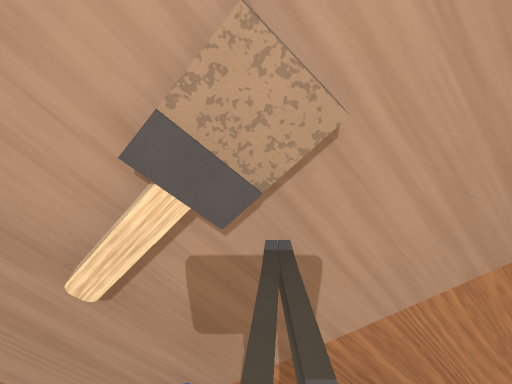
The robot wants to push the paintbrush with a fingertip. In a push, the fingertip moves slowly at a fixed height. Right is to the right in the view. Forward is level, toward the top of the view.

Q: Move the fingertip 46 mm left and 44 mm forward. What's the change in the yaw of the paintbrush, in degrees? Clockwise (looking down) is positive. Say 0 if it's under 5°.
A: 0
